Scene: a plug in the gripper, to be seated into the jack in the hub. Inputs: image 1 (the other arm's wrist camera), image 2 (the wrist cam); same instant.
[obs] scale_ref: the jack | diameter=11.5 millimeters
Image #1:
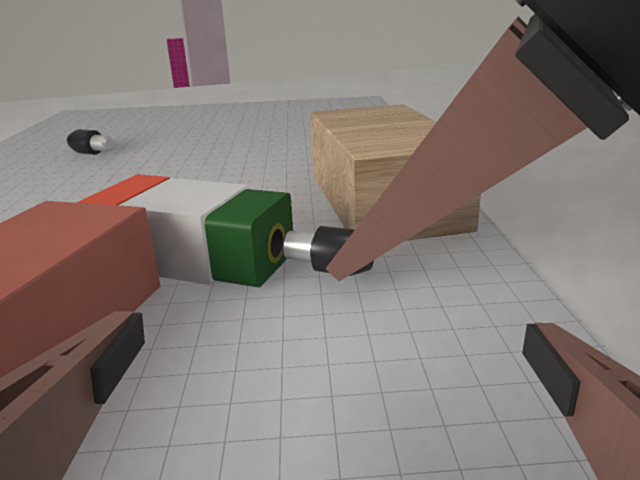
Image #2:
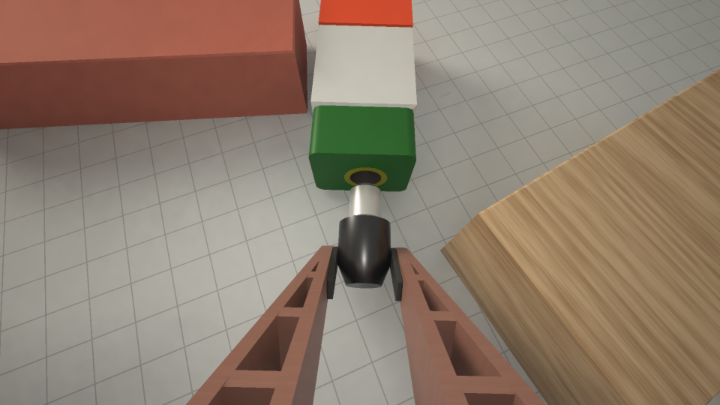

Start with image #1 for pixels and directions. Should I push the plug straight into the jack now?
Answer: Yes. It's lined up and straight, so guide it straight in.
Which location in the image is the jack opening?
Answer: [276, 243]
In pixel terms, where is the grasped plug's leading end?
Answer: [285, 244]
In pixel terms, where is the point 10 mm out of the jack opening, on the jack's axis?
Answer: [300, 246]
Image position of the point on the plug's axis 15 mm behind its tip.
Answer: [321, 248]
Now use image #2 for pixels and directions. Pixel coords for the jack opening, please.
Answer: [365, 178]
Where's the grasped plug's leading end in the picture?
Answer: [365, 187]
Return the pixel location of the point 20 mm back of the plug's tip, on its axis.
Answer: [364, 241]
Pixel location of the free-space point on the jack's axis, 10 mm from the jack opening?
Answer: [365, 203]
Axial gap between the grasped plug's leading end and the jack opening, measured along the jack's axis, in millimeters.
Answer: 3.8 mm
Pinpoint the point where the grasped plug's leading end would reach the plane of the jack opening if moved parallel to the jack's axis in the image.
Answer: [365, 178]
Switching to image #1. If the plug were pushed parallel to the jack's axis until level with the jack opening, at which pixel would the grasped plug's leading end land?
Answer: [276, 243]
